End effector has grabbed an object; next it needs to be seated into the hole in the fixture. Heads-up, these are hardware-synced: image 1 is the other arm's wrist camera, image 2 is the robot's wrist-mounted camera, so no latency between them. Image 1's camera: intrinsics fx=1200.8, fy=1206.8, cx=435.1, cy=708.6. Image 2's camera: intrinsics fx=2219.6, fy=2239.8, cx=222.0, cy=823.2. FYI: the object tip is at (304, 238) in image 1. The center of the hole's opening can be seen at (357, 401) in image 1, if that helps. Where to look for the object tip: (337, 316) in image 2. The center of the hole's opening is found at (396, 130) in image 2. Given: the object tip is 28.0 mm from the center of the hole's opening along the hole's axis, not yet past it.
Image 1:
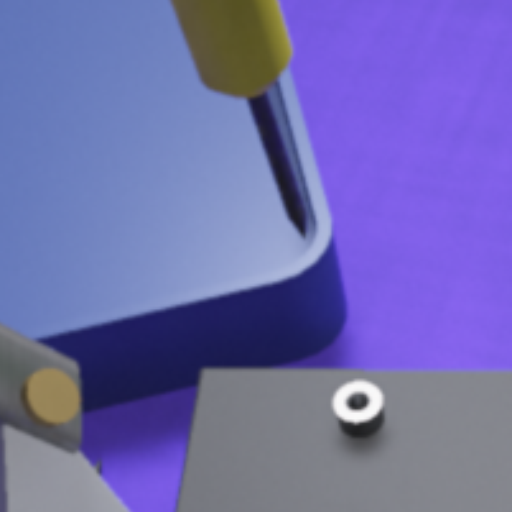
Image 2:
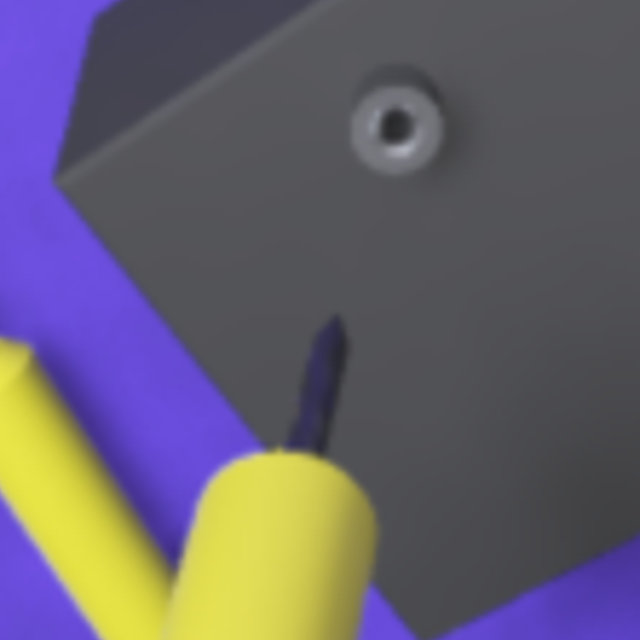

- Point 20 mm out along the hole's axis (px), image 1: (336, 300)
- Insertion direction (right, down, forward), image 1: [0.08, 0.42, 0.90]
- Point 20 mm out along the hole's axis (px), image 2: (396, 260)
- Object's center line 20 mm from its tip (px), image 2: (295, 493)
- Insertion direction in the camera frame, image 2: [0.06, -0.67, 0.74]
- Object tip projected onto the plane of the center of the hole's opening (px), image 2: (344, 127)
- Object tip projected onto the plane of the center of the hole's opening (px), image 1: (338, 388)
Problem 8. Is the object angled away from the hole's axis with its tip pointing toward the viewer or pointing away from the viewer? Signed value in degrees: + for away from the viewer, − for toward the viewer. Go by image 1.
-4
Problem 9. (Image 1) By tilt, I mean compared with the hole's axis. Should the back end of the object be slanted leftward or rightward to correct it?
It should be slanted rightward.
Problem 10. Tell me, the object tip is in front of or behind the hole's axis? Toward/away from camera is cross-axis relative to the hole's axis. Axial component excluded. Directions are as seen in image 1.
Behind
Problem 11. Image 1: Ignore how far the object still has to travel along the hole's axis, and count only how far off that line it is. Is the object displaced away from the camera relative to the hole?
Yes
